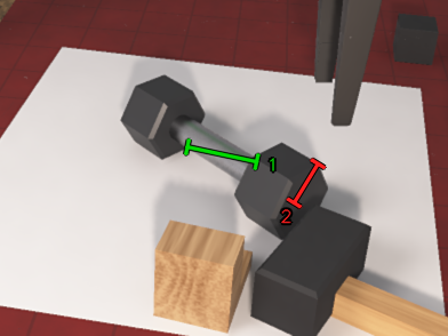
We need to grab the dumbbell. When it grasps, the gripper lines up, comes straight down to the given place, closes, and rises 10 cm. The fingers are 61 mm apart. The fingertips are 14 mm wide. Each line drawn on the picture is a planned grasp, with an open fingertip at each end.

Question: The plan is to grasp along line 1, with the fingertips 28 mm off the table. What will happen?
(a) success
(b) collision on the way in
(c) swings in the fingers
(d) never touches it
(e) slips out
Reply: b
